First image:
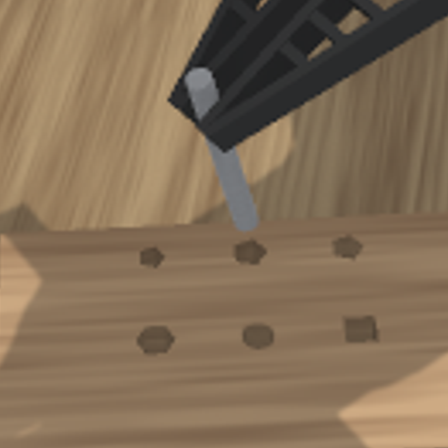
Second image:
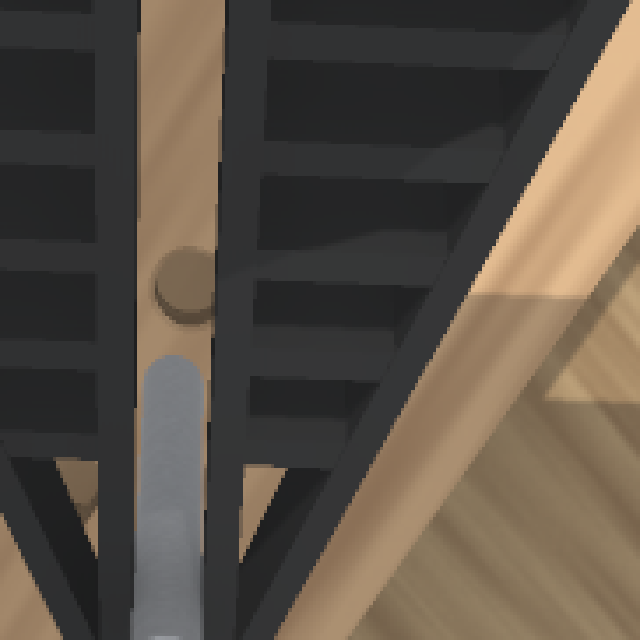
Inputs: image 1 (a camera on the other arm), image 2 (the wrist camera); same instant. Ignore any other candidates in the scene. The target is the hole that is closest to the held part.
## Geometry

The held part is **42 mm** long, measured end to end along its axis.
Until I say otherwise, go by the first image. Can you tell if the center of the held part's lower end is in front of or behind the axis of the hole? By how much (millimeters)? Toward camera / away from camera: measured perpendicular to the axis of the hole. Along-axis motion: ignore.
0.3 mm in front
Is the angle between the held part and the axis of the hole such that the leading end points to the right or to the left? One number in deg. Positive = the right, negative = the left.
11
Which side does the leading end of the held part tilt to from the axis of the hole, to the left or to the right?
right
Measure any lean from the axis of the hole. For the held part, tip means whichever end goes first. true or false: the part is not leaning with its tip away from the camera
false
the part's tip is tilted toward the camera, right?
no
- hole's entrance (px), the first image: (258, 334)
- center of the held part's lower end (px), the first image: (246, 221)
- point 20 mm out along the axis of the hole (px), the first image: (259, 268)
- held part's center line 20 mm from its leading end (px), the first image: (225, 157)
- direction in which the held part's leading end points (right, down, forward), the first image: [0.21, 0.61, 0.77]
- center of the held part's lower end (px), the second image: (173, 383)
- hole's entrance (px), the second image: (190, 289)
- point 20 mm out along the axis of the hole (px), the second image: (190, 325)
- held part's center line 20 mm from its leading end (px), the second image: (170, 505)
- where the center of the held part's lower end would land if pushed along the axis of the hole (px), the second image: (174, 316)
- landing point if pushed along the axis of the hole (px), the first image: (245, 335)
